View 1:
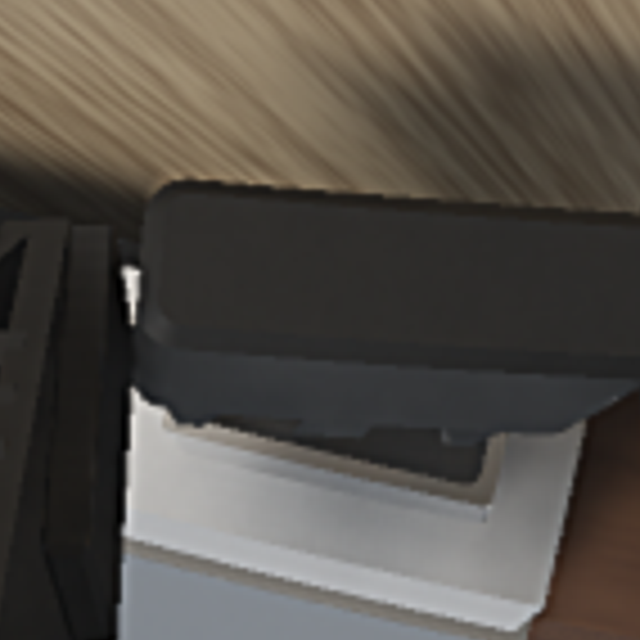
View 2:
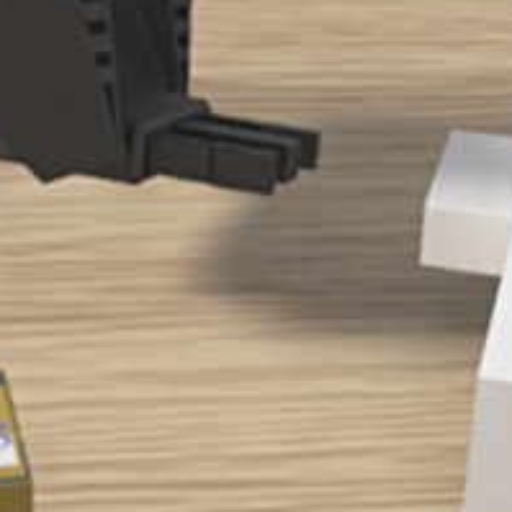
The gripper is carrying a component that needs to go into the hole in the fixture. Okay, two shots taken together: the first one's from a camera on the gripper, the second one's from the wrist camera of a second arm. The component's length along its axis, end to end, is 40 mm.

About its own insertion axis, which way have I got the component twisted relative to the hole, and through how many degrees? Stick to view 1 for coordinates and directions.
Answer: Counterclockwise, through 11 degrees.

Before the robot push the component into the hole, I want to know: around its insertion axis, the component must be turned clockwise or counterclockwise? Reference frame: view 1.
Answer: Clockwise

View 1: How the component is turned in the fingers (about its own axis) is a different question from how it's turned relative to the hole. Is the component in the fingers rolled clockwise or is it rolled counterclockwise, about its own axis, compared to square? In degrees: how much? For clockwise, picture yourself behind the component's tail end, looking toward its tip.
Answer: Clockwise, 5°

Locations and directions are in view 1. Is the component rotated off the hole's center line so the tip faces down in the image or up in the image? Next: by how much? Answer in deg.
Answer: Up, 1°

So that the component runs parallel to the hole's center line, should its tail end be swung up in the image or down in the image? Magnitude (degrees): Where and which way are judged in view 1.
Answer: Up, 1°

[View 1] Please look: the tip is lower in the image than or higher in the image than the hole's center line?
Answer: Lower

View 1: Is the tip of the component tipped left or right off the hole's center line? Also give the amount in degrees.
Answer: Left, 8°
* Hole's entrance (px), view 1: (338, 414)
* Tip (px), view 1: (327, 397)
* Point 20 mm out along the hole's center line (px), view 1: (329, 369)
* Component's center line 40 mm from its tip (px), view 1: (418, 277)
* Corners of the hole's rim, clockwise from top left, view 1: (202, 340), (496, 410), (478, 488), (181, 416)
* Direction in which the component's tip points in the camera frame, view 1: [-0.11, 0.41, 0.90]
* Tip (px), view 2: (295, 162)
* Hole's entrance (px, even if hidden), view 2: (436, 195)
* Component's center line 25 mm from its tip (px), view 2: (125, 132)
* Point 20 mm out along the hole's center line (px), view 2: (290, 175)
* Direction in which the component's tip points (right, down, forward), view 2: [0.95, 0.20, -0.25]
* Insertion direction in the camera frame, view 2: [0.98, 0.14, -0.12]
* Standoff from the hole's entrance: 19.4 mm
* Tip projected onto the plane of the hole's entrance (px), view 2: (438, 181)
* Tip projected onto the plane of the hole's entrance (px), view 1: (336, 438)
